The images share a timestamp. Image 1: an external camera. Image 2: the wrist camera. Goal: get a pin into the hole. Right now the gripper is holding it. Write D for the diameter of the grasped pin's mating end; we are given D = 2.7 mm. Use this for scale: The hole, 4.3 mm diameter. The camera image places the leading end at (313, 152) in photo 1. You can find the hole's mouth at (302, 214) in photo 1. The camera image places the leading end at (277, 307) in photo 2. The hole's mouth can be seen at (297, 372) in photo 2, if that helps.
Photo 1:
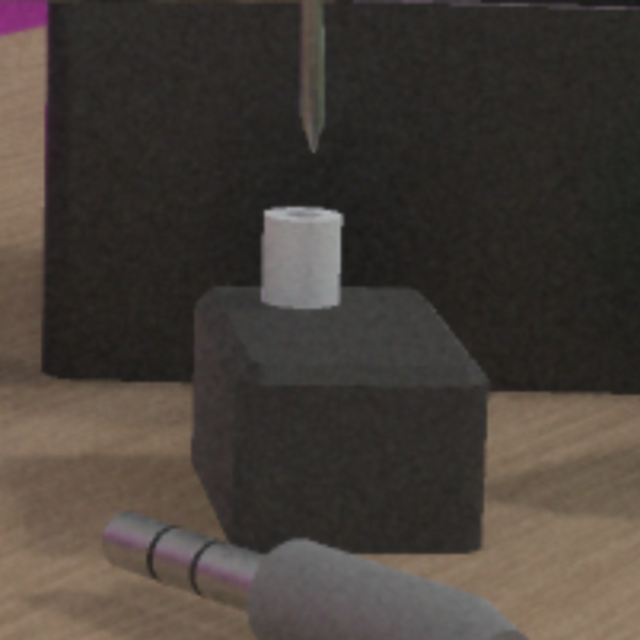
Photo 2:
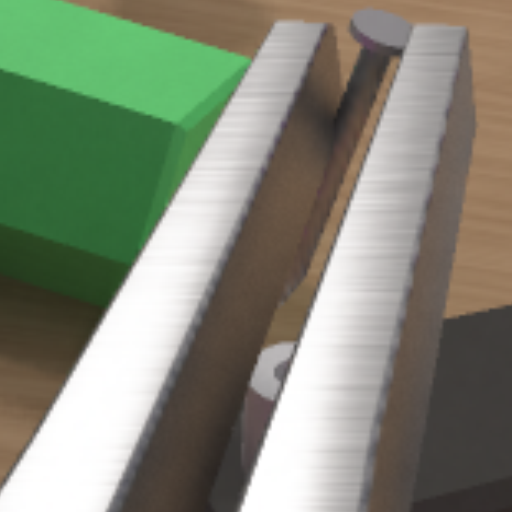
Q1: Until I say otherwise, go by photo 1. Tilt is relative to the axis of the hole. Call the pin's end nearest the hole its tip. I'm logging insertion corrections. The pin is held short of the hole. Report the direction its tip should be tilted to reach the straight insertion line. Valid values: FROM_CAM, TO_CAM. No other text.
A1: TO_CAM
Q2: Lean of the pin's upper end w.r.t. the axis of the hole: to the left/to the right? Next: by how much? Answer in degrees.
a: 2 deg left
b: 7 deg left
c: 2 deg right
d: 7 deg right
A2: a
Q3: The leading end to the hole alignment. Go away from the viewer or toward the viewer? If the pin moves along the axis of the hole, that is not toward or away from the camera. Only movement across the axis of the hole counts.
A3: toward
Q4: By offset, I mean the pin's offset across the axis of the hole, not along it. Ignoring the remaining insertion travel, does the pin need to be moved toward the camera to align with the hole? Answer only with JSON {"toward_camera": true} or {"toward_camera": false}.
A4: {"toward_camera": true}
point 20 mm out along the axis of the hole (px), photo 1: (308, 46)
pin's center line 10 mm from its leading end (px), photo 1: (312, 74)
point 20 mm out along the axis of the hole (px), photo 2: (309, 196)
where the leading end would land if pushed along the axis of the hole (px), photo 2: (273, 368)
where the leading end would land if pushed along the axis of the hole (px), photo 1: (311, 211)
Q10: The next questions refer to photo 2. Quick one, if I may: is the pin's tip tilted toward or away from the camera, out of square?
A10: Toward
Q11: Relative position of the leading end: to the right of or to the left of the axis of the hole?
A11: left
